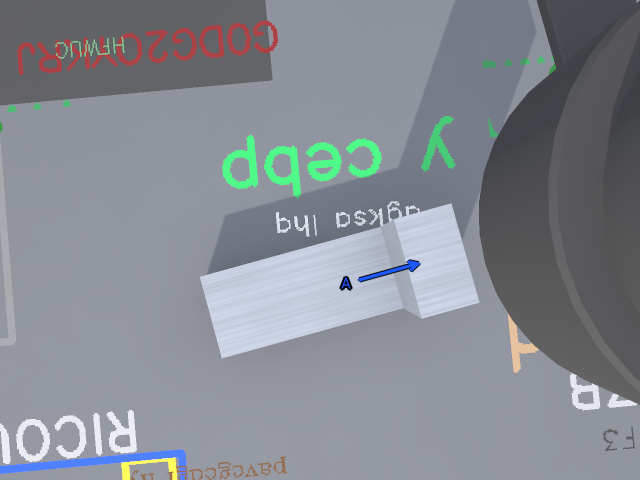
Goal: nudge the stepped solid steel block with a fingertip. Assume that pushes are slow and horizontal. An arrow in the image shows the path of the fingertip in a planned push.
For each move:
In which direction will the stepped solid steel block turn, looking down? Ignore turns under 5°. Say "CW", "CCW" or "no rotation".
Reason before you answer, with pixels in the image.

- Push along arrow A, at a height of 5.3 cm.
Center of mass: (361, 276)
Path: (359, 279) to (417, 263)
The line of the push goes through the center of mass.
That leaves almost no lever to turn it.
Answer: no rotation
